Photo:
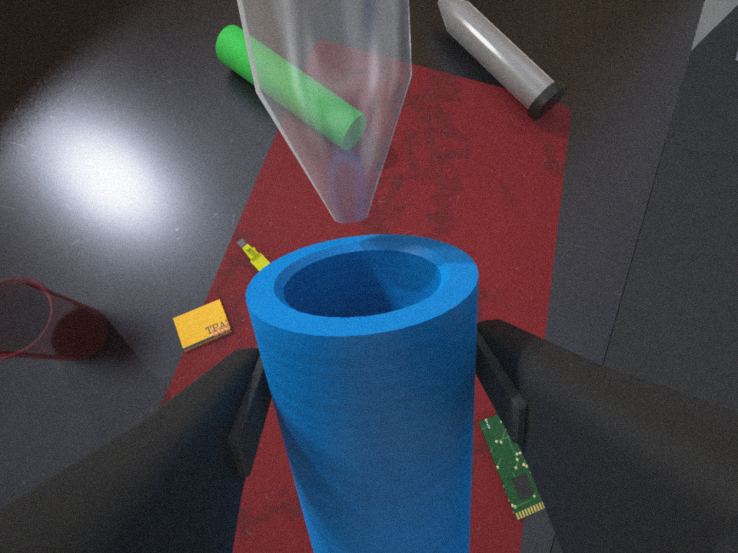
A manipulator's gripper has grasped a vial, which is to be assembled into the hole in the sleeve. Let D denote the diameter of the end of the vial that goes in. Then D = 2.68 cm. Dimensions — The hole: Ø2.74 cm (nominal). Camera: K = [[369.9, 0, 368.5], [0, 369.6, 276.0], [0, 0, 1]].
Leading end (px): (351, 217)
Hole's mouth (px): (361, 271)
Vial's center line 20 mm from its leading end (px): (337, 109)
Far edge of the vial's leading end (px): (350, 213)
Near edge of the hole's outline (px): (366, 310)
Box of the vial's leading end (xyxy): [334, 212, 367, 223]
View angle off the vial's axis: 73°
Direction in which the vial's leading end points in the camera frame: [0.10, 0.90, 0.43]
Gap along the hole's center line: 5.7 mm
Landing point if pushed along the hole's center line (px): (354, 244)
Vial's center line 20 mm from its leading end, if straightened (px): (338, 109)
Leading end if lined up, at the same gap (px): (357, 240)
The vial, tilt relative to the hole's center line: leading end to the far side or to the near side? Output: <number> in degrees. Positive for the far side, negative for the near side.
1
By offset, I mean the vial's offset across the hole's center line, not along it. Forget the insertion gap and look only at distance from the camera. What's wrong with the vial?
Too far from the camera.
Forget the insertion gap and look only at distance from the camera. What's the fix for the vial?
Move it toward the camera.
